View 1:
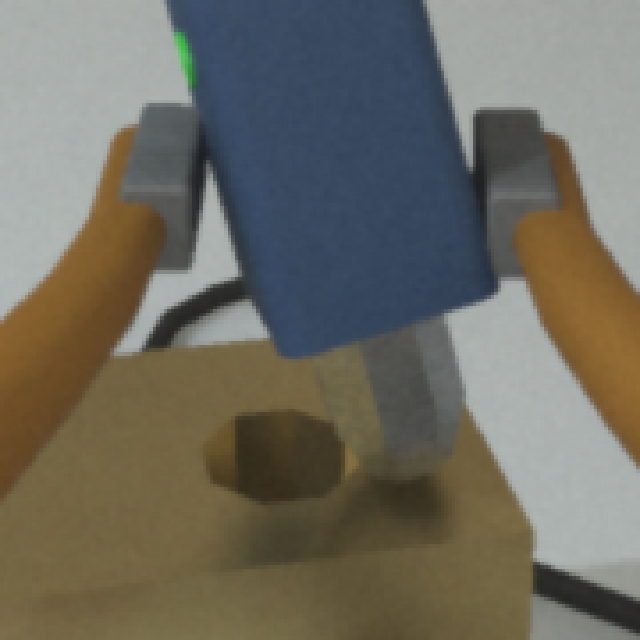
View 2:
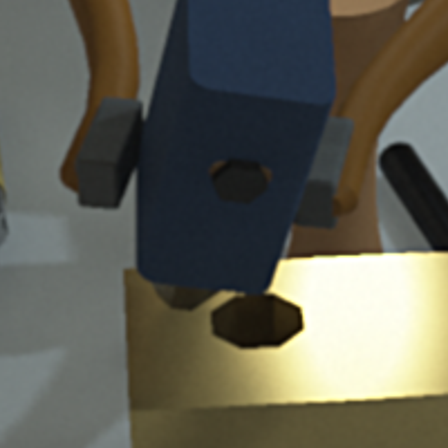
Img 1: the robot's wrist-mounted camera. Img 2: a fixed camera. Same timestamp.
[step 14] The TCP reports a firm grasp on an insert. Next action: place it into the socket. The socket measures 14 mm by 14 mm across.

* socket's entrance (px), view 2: [258, 320]
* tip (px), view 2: [181, 291]
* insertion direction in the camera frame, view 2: [-0.05, 0.80, 0.60]

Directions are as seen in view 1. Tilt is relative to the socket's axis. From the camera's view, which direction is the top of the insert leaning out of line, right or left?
Left

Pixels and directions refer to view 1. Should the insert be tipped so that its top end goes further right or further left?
right

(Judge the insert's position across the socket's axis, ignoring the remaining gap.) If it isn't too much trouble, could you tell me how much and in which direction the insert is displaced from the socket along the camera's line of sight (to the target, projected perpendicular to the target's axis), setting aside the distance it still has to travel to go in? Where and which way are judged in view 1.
3 mm toward the camera

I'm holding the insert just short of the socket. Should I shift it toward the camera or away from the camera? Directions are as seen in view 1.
I should shift it away from the camera.
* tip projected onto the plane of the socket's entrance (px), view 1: [410, 478]
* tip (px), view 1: [411, 461]
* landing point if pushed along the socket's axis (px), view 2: [181, 301]
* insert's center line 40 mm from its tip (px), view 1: [298, 42]
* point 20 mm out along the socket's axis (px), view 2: [255, 210]
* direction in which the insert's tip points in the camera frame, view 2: [-0.29, 0.62, 0.73]

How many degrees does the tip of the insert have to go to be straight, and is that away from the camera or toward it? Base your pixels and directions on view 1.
11°, away from the camera

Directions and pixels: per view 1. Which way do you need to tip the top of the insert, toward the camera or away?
toward
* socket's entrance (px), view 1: [279, 454]
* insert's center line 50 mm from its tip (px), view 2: [250, 58]

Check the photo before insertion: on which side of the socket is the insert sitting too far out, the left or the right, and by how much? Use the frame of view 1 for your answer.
The right, 12 mm

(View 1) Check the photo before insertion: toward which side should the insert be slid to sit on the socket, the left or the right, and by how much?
The left, 12 mm

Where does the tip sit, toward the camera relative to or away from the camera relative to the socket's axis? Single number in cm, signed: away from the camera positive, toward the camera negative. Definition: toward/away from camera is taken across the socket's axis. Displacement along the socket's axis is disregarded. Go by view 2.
0.6

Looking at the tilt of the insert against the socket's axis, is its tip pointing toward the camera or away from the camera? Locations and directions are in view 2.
away

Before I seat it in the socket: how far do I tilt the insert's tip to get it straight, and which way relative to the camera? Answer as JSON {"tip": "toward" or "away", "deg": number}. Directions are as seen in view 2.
{"tip": "toward", "deg": 14}
